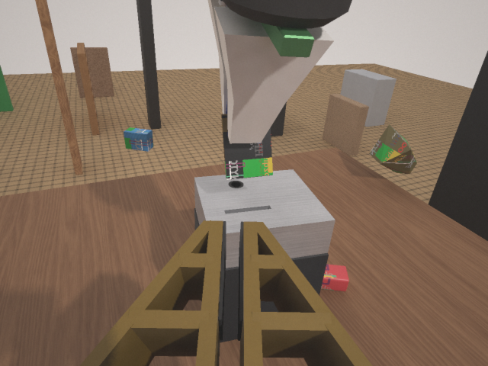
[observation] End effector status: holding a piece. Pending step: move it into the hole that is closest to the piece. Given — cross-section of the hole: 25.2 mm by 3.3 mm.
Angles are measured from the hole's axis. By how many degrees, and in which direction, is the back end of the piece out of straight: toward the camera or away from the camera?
20°, away from the camera

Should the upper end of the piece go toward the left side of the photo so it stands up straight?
No

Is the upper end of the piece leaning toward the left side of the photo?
Yes

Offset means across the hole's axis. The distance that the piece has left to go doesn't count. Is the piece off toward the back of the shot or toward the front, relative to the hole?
Toward the back

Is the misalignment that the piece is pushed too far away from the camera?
Yes
